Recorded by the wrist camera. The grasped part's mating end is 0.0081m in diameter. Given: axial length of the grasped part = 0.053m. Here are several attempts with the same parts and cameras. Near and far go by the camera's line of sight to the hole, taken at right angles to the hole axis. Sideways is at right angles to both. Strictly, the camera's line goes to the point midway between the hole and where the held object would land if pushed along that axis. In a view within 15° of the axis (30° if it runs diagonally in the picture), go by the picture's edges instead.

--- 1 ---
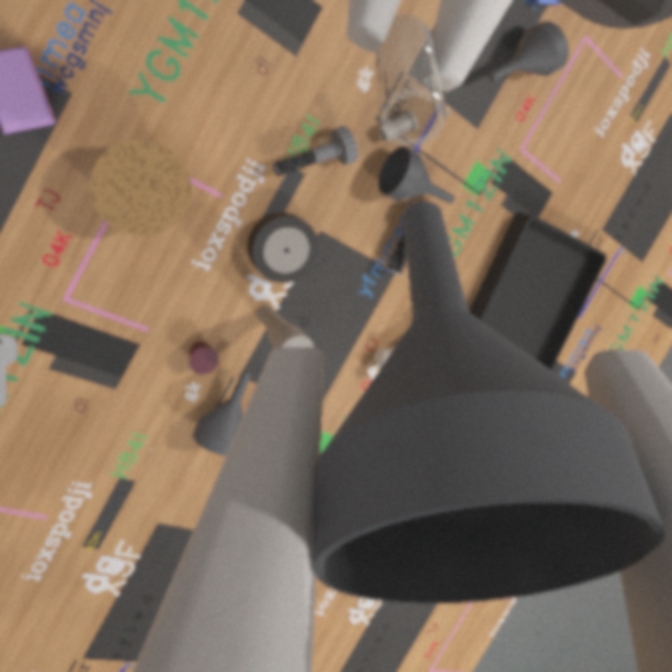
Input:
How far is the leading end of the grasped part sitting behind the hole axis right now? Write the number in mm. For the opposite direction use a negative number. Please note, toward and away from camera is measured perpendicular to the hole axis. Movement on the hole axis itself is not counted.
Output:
+2.1

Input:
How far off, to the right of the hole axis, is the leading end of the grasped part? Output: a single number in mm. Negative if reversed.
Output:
-0.4

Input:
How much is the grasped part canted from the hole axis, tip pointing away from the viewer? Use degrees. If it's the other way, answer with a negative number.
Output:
0

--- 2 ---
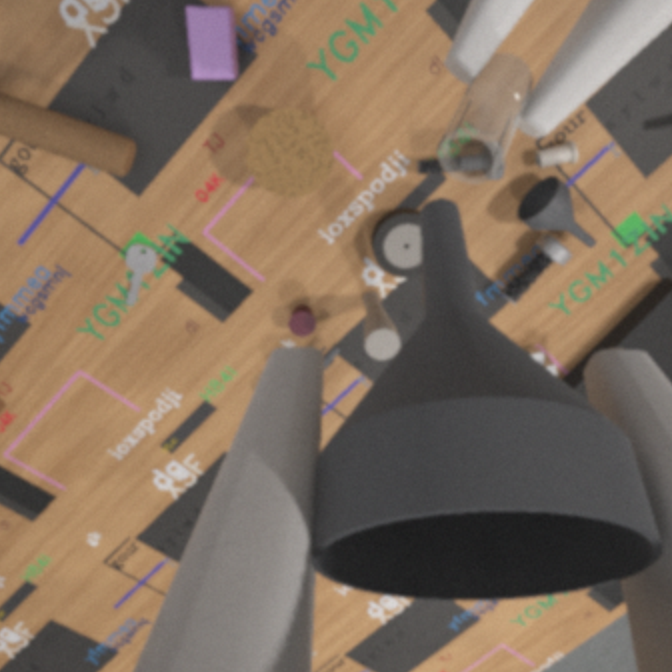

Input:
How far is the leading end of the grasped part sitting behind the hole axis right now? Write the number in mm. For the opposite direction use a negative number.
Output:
-4.0

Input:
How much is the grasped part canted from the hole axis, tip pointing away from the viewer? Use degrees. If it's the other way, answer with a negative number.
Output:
+5

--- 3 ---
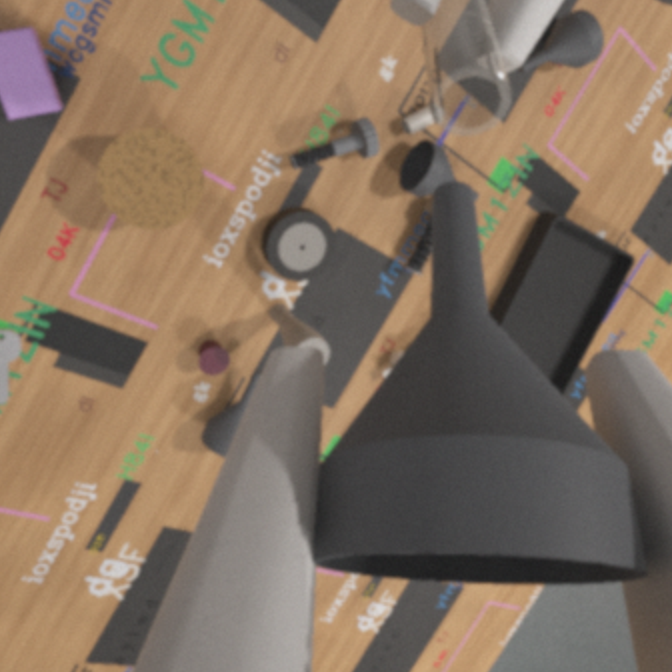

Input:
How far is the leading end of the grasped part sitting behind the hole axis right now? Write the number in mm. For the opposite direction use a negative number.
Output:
+7.8

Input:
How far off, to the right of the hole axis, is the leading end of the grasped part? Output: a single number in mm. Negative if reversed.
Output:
-5.0

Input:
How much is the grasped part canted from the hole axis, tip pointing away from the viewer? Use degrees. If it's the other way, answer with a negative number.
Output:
-8

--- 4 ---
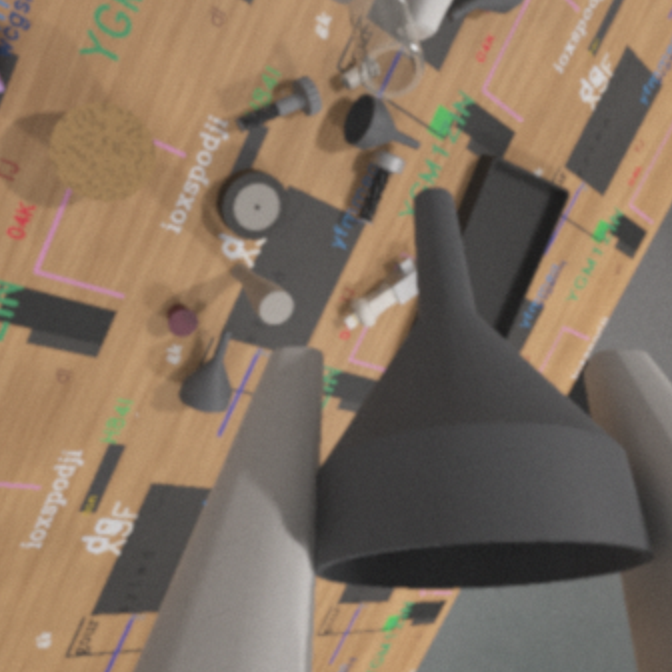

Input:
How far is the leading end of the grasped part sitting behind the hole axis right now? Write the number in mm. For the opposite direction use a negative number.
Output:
+0.8

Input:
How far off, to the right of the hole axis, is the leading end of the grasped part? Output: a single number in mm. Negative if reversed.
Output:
+1.7

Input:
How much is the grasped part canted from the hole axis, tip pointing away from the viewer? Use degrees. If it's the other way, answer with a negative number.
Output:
0

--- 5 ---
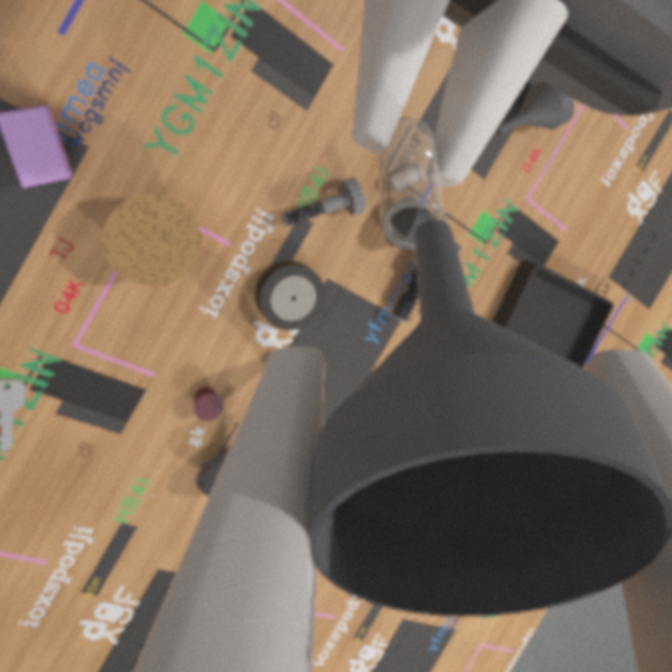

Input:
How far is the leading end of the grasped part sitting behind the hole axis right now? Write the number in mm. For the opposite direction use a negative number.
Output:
-8.6

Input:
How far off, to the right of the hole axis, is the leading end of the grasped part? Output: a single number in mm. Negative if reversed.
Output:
+3.5

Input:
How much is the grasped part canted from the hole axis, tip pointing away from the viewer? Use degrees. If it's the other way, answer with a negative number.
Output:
+6

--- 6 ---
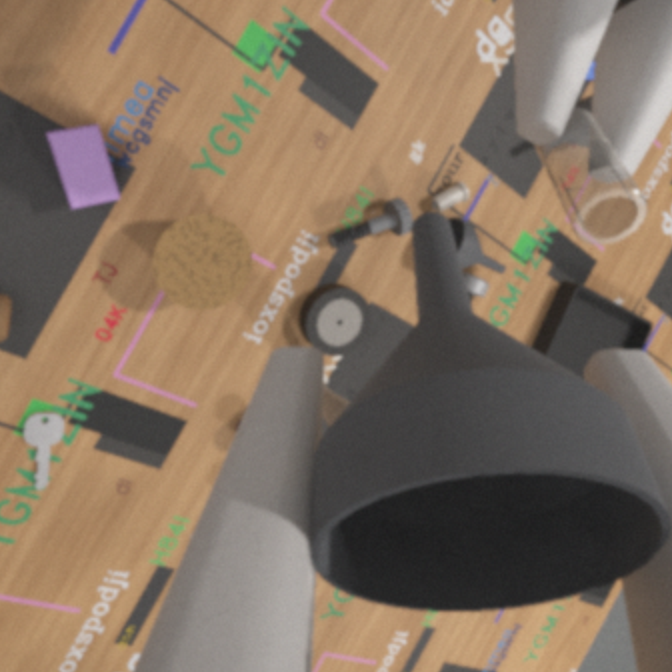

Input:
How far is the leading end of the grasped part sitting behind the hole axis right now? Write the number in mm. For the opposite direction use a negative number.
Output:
-16.4

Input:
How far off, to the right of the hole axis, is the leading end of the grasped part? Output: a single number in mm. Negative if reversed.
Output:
-28.5

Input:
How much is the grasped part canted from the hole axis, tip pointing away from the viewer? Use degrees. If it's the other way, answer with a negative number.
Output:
0

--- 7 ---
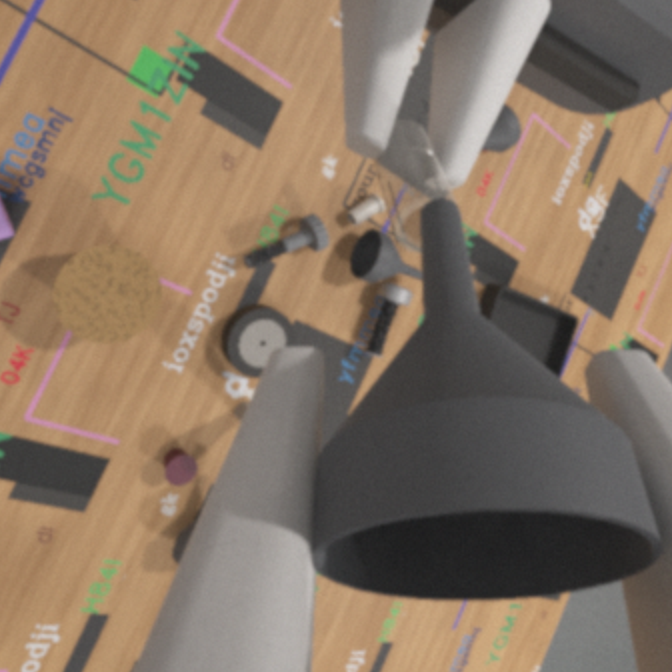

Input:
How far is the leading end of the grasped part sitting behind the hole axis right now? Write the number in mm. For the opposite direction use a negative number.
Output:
-6.9

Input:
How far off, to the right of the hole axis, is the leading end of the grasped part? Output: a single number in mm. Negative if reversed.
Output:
+2.7

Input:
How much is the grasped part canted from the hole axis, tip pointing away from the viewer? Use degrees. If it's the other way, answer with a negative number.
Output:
-5
